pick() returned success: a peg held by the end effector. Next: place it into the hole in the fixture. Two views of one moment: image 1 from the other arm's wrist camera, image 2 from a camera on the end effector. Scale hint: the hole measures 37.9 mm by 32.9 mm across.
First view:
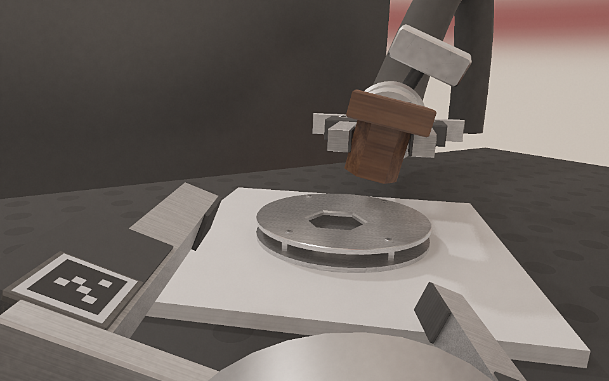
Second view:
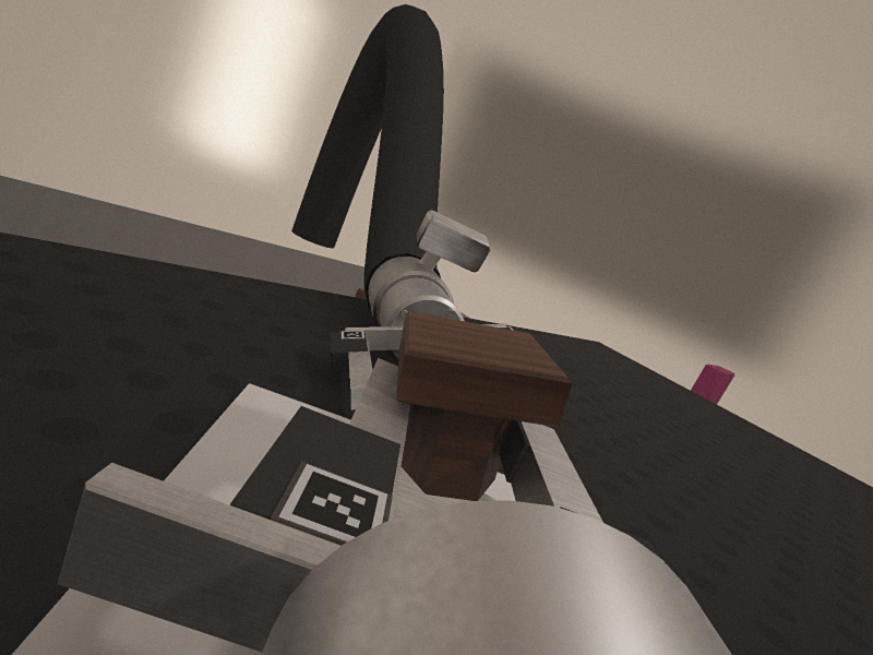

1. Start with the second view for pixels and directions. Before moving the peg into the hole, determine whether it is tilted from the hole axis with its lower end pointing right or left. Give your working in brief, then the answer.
Lower end at [448, 472]
30 mm back along its center line: [467, 390]
If it were straight, that would be at [485, 395]
The difference has a component of 17.9 px left
At about 3.15 px/mm, that's 17.9 / 3.15 = 5.7 mm
Its back end leans asin(5.7 / 30) = 11° that way, so its lower end points right
Answer: Right

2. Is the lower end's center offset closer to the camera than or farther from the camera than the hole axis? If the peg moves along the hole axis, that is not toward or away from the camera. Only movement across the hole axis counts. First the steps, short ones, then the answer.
The second view: lower end at [448, 472], hole at [464, 550]
The first view: lower end at [370, 175], hole at [335, 219]
Let g be the gap along the axis, d the offset away from the second view's camera, and s the offset to the right in the second view
s ≈ -16.8 mm
In the second view it looks 18.0 mm out along the axis: 0.83 g + 0.55 d + 0.03 s = 18.0
In the first view it looks 28.2 mm out along the axis: 0.95 g - 0.29 d + 0.13 s = 28.2
Solving: g = 28.9 mm, d = -10.0 mm
Answer: Closer
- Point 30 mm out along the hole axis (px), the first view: [338, 172]
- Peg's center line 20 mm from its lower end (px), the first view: [379, 143]
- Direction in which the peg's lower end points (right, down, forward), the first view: [-0.23, 0.93, 0.27]
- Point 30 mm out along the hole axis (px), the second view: [499, 482]
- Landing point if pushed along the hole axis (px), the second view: [415, 541]
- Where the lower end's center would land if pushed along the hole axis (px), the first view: [366, 220]

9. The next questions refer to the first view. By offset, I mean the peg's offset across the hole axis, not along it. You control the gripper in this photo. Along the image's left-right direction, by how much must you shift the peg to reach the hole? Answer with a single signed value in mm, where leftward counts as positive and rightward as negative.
+19.4 mm

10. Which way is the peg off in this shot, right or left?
It's off to the right.
